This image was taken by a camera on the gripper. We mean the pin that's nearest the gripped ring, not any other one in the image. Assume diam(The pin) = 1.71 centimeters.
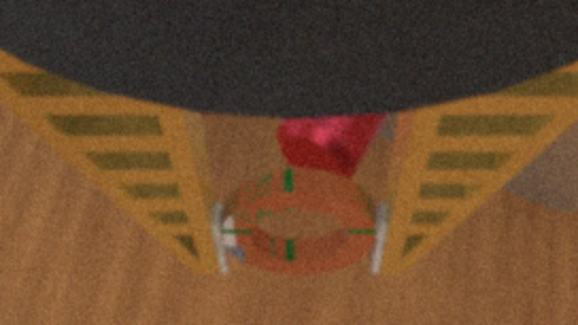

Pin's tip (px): (310, 160)
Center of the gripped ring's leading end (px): (299, 213)
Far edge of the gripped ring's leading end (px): (282, 251)
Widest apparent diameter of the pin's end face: 69 px
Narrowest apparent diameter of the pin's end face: 34 px
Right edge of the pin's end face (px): (339, 178)
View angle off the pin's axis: 60°
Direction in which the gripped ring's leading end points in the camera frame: [0.00, -0.86, 0.51]
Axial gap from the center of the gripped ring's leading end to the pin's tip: 11.0 mm
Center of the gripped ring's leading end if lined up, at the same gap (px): (282, 203)
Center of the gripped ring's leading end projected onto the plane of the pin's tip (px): (326, 169)
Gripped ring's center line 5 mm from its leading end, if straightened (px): (286, 234)
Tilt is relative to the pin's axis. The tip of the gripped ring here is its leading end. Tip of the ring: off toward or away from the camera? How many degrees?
Away, 13°
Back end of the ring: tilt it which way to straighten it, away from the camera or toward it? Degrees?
Away from the camera, 13°
